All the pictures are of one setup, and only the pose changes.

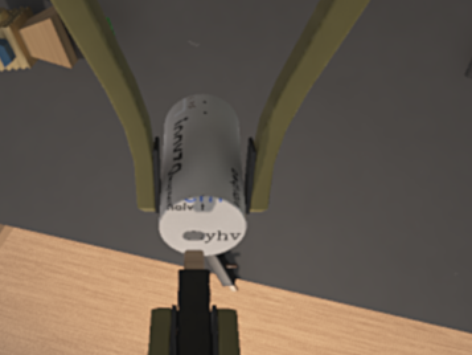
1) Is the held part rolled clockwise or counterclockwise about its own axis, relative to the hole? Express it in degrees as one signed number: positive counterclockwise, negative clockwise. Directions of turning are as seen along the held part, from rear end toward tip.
0.0

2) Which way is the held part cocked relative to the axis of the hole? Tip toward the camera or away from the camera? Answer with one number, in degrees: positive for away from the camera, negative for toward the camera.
0.0

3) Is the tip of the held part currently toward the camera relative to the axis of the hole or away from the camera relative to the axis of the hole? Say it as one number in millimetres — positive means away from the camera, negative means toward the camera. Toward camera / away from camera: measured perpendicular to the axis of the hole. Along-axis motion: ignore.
0.0

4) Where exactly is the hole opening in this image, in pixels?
(194, 235)

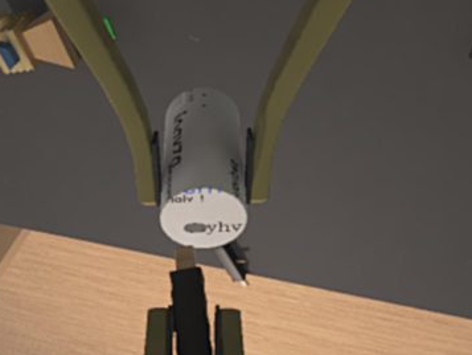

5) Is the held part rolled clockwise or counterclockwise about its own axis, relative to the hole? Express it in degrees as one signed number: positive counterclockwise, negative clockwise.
8.4

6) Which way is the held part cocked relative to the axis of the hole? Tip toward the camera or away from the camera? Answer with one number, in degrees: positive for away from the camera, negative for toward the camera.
-6.0

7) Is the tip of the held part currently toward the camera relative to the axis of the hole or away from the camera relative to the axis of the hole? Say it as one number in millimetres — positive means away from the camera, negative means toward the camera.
-1.7

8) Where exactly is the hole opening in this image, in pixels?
(195, 228)

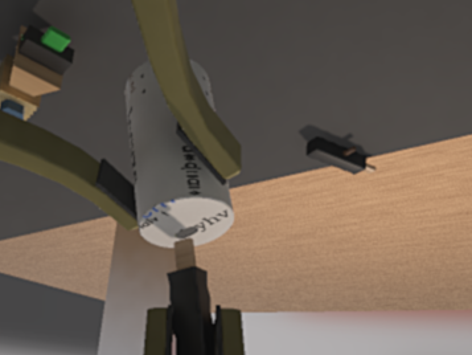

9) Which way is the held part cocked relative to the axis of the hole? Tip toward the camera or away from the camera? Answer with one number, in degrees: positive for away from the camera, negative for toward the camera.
-8.5

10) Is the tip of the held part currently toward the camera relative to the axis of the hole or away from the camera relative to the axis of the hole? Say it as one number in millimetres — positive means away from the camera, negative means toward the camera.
2.0

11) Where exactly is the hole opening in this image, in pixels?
(186, 232)

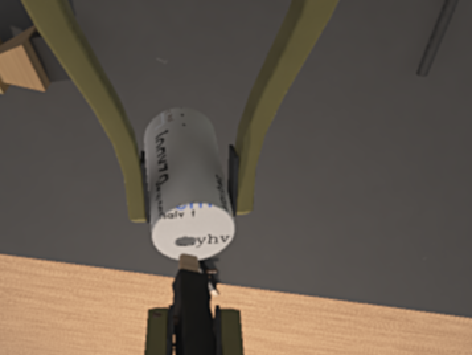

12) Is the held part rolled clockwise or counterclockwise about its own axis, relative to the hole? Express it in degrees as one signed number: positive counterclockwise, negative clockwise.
-20.0

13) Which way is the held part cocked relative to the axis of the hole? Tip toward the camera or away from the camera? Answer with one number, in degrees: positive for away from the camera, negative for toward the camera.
5.1

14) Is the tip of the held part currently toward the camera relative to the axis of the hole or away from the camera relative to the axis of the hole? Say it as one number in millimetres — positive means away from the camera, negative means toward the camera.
-3.6

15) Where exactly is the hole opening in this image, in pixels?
(185, 241)

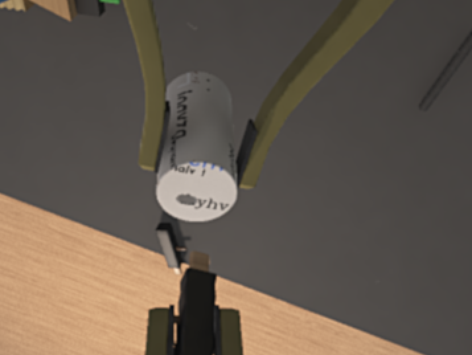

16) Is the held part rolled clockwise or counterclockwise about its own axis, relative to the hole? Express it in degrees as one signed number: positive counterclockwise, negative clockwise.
-2.4

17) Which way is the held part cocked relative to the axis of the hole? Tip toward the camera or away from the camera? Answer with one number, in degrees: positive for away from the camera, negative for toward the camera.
3.4

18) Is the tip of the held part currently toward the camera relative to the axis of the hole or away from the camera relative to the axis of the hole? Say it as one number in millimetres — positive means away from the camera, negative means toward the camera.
-0.6

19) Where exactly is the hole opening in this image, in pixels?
(187, 199)

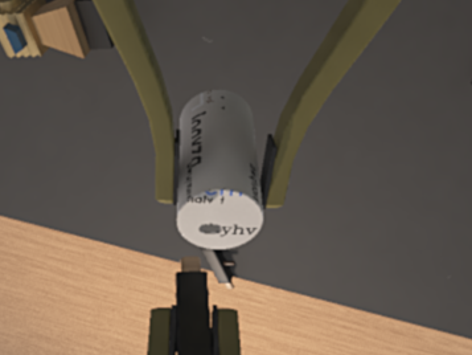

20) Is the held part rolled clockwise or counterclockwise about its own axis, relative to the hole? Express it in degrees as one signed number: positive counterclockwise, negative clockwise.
2.9

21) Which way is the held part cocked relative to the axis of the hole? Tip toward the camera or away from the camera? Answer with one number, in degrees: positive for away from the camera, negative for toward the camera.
8.9

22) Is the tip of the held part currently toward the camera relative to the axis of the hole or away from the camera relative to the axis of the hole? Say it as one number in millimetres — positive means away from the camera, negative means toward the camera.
3.6

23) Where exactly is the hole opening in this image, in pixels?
(210, 229)
